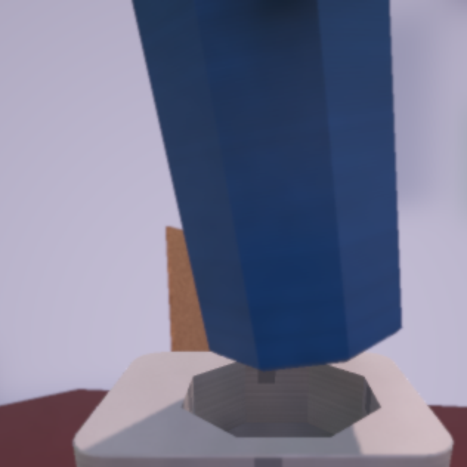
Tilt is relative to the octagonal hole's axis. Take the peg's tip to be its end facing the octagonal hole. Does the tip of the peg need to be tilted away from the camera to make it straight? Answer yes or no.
no
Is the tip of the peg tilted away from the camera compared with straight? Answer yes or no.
yes
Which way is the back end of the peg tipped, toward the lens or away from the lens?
Toward the lens
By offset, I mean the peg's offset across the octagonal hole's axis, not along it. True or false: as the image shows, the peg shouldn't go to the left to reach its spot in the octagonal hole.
False
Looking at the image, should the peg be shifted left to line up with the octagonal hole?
Yes
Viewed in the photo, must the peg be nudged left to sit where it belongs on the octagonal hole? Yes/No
Yes
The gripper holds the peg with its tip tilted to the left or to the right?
The tip is tilted to the right.
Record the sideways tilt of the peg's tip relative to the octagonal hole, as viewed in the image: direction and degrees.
Right, 9°
